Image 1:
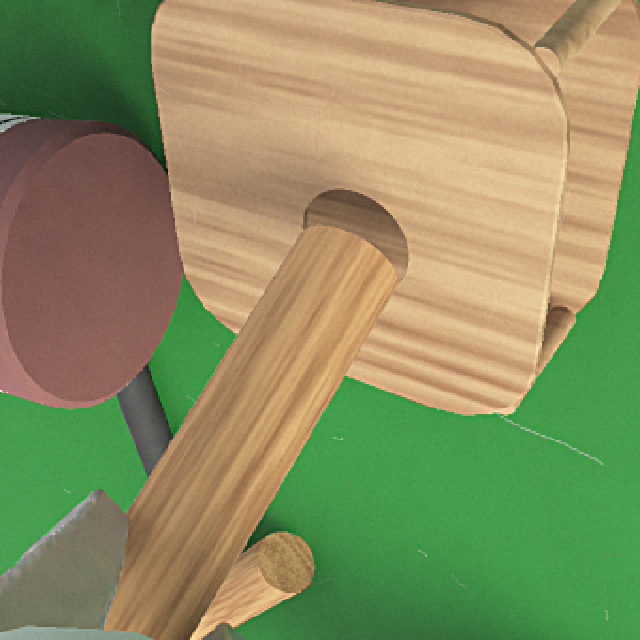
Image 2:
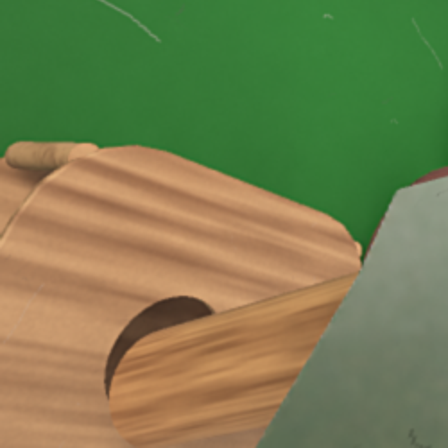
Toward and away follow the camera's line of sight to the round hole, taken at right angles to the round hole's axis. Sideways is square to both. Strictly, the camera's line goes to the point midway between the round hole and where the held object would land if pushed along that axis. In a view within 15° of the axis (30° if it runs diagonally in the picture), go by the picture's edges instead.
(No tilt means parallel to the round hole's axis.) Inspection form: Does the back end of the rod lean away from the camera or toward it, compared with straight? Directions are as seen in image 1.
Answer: The back end leans 15° away from the camera.
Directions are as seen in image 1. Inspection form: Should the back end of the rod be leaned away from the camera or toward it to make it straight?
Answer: The back end should be leaned 15° toward the camera.
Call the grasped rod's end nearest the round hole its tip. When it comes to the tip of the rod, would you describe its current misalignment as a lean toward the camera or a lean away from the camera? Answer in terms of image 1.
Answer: Toward
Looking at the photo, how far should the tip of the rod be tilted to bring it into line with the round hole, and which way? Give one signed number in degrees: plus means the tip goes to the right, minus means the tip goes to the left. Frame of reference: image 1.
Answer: 10°
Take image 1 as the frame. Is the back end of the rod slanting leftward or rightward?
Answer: It slants rightward.
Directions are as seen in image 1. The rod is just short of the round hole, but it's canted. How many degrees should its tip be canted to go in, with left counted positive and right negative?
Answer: -10°
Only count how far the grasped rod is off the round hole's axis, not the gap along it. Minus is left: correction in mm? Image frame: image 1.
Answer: -1 mm
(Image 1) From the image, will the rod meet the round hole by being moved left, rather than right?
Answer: Yes
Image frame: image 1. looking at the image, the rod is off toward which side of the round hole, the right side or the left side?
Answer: the right side
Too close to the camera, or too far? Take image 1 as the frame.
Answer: Too close.
